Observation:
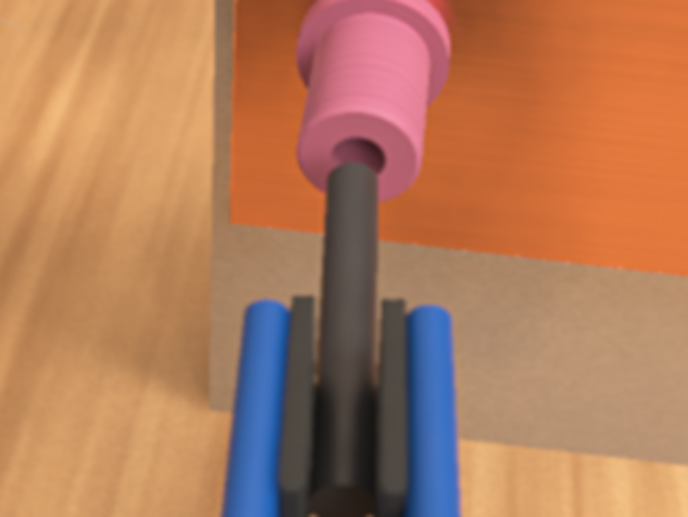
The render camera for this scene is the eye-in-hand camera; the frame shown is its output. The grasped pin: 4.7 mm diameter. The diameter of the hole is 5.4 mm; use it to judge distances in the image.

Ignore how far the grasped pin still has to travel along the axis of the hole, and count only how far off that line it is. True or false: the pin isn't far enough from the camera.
True
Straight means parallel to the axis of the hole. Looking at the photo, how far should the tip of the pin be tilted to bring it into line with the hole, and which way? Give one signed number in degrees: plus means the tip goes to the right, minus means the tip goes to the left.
4°
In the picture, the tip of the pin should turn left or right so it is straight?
right
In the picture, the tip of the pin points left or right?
left
